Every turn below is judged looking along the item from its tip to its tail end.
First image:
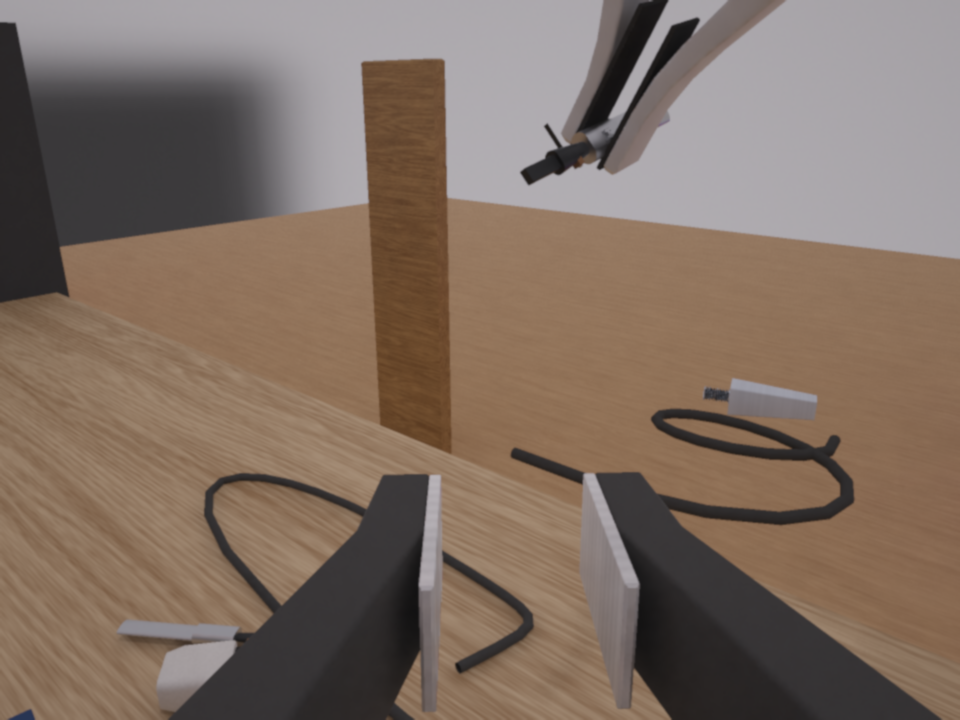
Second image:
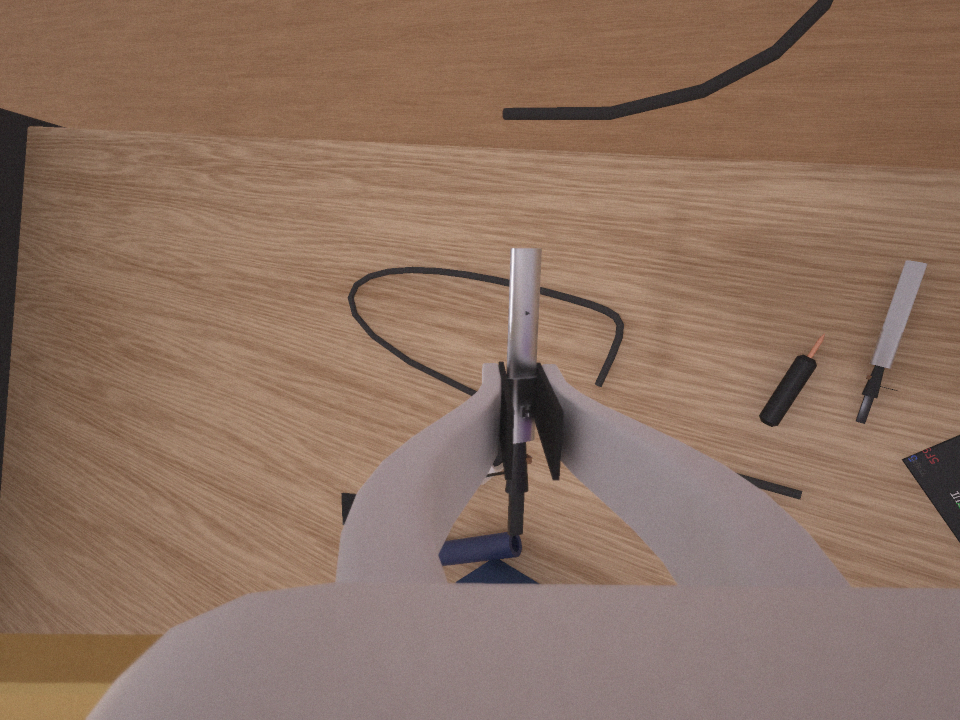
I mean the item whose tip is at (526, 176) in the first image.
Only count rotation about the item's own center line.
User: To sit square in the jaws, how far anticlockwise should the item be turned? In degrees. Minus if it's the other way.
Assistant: 23
